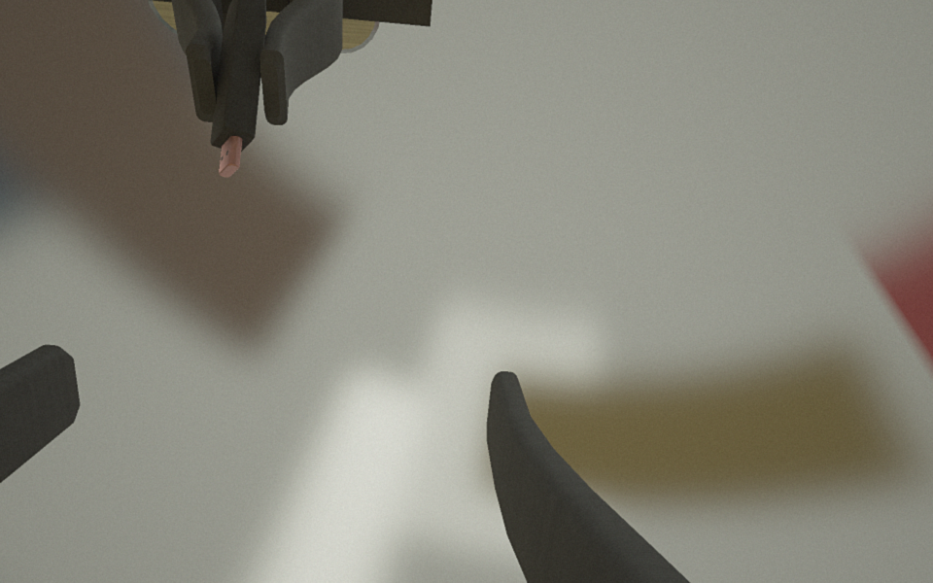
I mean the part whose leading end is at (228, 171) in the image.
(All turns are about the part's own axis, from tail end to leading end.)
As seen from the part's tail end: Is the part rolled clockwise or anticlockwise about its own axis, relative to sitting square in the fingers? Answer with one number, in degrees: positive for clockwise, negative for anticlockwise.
-26
